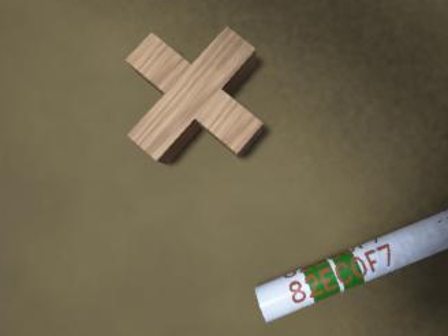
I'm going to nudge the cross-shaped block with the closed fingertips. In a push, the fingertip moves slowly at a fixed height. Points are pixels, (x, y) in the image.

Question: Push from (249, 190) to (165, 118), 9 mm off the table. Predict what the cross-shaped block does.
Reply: It slides, and turns clockwise by about 20° (seen from above).
